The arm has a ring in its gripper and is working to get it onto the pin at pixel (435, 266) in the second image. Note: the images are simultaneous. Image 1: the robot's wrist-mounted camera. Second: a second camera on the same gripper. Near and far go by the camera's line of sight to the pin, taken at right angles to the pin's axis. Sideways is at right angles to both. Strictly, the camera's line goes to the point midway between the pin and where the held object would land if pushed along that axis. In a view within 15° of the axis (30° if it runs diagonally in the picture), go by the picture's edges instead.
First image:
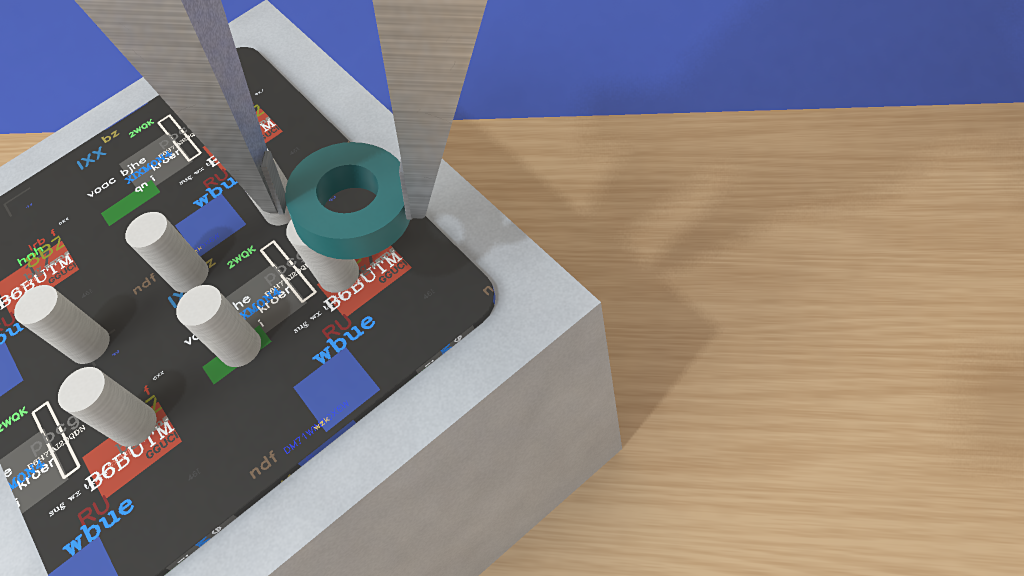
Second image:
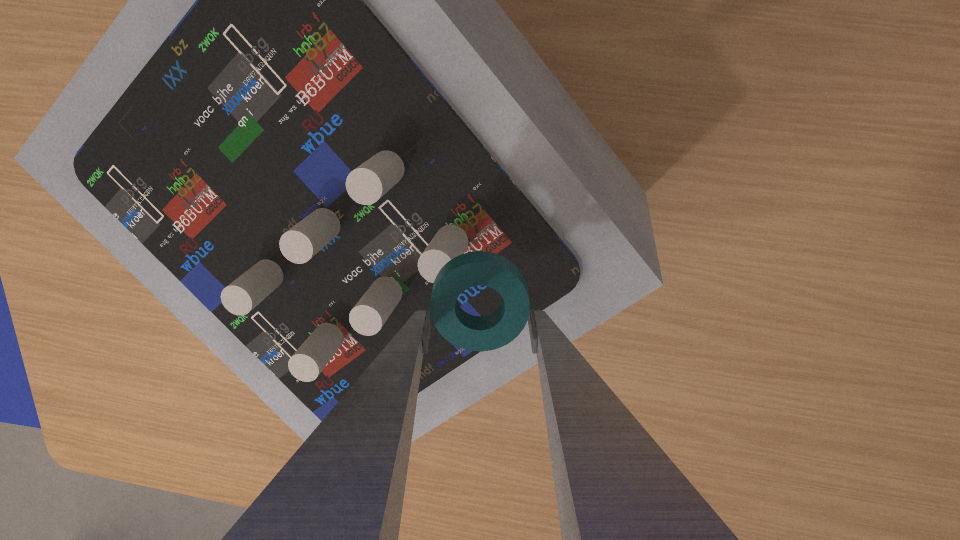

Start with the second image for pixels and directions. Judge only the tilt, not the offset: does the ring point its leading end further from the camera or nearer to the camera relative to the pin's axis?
further

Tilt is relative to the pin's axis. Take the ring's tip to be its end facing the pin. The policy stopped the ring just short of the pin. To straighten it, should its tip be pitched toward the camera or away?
Its tip should be pitched toward the camera.

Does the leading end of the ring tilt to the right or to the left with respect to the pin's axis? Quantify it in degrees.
9.3° left

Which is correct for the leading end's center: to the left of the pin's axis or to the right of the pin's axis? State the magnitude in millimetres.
14.5 mm right

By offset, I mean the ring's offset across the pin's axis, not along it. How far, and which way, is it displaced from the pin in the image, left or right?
14.5 mm right
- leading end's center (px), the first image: (353, 211)
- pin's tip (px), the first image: (308, 226)
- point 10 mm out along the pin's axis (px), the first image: (291, 200)
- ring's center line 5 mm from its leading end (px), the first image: (349, 196)
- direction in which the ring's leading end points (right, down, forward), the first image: [-0.02, 0.53, 0.85]
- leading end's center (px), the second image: (479, 295)
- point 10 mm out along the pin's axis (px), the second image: (426, 281)
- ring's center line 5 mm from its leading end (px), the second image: (479, 303)
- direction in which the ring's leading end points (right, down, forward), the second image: [0.00, -0.40, 0.92]
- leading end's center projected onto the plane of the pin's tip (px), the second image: (485, 281)
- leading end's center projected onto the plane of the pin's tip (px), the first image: (365, 234)
